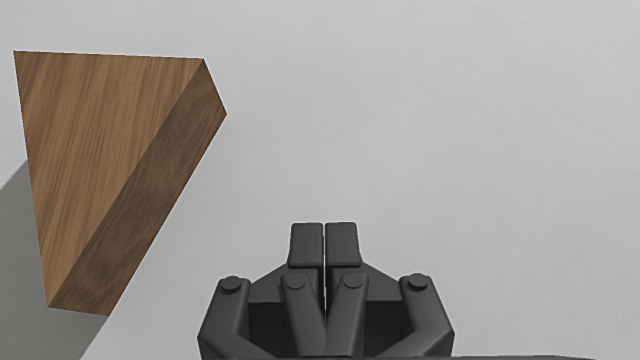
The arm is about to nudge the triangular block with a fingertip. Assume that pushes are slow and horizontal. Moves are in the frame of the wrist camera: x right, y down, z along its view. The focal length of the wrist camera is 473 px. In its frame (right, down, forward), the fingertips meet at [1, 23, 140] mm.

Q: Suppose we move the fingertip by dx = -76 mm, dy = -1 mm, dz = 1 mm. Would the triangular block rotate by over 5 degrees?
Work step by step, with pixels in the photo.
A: The push goes from [324, 258] to [71, 253].
In the photo, it goes mostly left.
The center of mass is at [116, 153]. Projected to the push's height, it's at [121, 157].
The push's line passes below the center of mass.
Pushing left, below the center of mass, turns it clockwise.
Answer: Yes
